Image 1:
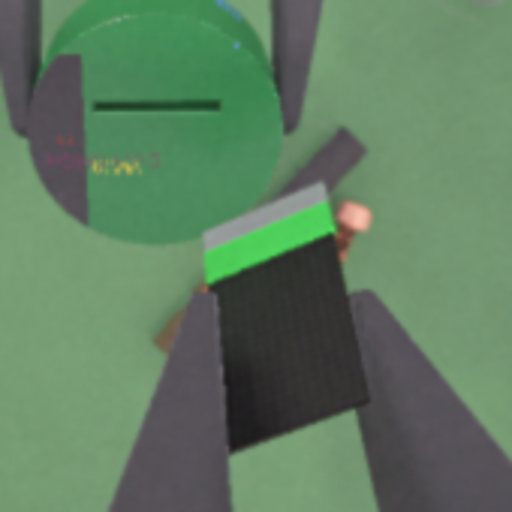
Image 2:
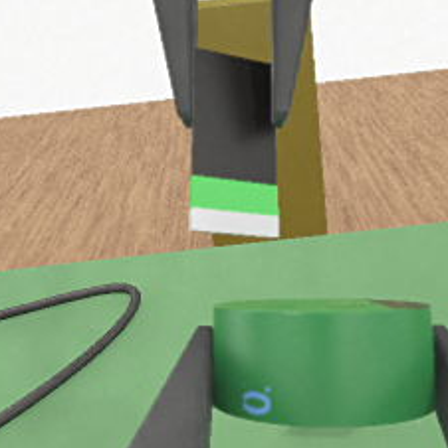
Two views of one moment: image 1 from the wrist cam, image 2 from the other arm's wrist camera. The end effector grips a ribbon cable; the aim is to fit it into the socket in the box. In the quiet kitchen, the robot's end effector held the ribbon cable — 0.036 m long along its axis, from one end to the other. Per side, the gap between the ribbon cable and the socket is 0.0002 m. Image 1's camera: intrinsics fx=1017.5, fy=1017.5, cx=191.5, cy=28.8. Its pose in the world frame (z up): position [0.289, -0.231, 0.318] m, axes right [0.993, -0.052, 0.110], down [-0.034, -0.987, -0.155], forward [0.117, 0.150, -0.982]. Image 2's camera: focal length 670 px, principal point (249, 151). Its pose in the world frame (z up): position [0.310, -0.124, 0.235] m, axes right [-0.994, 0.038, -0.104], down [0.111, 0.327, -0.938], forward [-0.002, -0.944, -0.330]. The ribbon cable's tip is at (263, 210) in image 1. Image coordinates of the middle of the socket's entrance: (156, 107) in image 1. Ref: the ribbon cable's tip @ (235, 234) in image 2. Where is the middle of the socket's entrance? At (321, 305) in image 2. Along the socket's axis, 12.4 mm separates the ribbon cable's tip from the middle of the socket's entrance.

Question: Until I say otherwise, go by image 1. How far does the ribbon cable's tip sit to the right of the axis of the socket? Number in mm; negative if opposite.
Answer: 13.8

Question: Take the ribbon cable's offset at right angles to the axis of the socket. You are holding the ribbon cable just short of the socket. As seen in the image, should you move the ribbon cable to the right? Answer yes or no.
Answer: No

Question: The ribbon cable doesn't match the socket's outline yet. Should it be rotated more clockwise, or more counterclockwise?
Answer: It should be rotated more clockwise.

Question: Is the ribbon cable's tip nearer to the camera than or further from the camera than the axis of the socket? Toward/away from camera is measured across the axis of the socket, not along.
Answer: further

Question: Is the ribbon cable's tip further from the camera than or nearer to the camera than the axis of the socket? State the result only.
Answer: further

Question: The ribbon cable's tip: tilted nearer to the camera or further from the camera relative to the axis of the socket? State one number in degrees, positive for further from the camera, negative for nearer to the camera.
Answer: -8

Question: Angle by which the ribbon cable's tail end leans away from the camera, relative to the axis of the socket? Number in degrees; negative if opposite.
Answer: 8

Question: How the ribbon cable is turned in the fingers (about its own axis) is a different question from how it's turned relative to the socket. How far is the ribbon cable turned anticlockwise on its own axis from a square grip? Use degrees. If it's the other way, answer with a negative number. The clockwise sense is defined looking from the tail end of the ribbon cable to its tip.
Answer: 28
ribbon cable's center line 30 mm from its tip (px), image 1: (286, 384)
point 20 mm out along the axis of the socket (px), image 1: (154, 173)
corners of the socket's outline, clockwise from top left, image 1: (92, 103), (220, 101), (220, 111), (93, 113)
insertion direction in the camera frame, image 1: [-0.02, -0.34, 0.94]
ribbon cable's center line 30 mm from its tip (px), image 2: (234, 84)
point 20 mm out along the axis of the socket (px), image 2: (318, 186)
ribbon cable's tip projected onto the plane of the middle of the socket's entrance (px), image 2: (235, 302)
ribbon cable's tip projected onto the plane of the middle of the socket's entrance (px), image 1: (256, 167)

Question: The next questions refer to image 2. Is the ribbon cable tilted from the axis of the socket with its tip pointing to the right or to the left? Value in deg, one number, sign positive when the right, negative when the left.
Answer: 1
